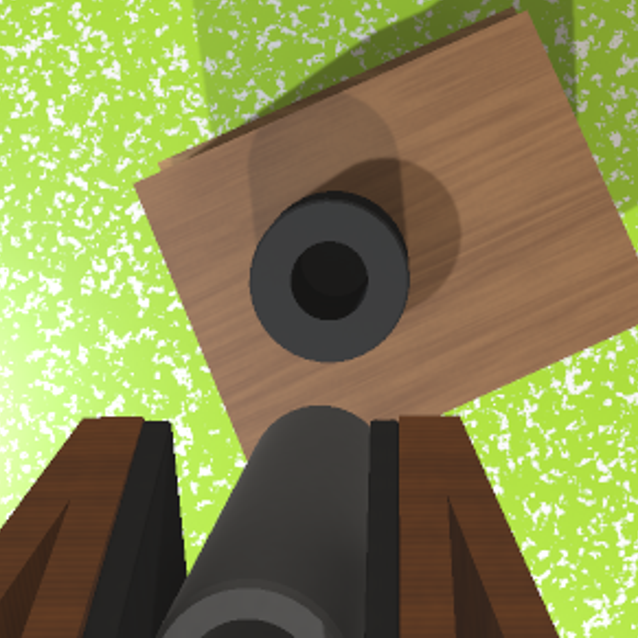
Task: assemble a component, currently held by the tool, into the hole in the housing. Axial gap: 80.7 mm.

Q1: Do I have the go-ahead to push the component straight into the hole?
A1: No. Swing the component's tail end 3.5° right, pivoting on its tip. Shift the component 4 mm left and 2 mm toward the bottom of the picture. Then slide it straight in.
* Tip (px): (320, 479)
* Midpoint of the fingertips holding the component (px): (279, 550)
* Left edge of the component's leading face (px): (248, 477)
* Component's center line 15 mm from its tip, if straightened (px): (299, 587)
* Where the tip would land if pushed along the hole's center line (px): (361, 266)
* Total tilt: 3.8°
